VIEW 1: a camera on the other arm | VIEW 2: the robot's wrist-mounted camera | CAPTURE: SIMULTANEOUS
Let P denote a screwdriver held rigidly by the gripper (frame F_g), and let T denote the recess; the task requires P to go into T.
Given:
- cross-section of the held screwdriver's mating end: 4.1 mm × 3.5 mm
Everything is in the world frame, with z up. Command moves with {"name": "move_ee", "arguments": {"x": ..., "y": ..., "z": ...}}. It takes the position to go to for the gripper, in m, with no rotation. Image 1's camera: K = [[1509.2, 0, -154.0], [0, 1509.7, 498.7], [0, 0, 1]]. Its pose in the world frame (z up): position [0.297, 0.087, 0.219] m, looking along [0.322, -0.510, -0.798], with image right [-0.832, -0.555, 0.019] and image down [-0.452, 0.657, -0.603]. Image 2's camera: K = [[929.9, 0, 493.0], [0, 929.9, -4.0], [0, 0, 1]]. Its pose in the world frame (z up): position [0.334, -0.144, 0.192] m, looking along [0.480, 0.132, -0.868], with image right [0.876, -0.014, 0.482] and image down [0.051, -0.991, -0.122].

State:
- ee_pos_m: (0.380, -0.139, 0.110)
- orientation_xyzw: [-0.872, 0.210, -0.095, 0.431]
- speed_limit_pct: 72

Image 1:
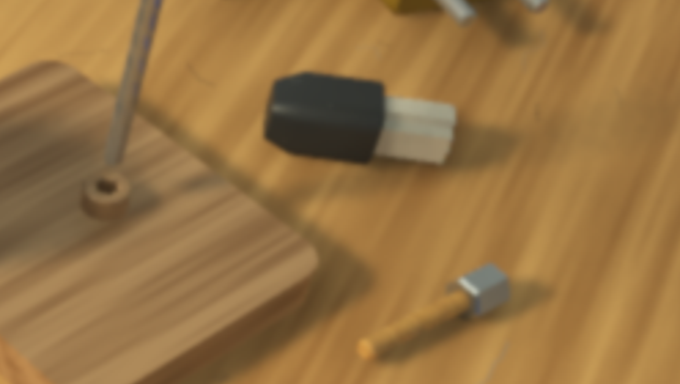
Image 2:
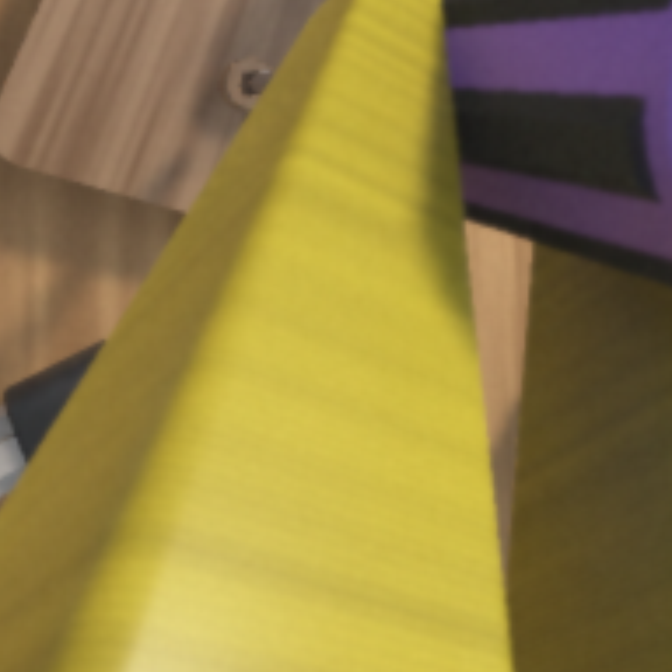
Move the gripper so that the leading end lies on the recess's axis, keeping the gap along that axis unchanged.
{"name": "move_ee", "arguments": {"x": 0.380, "y": -0.139, "z": 0.110}}
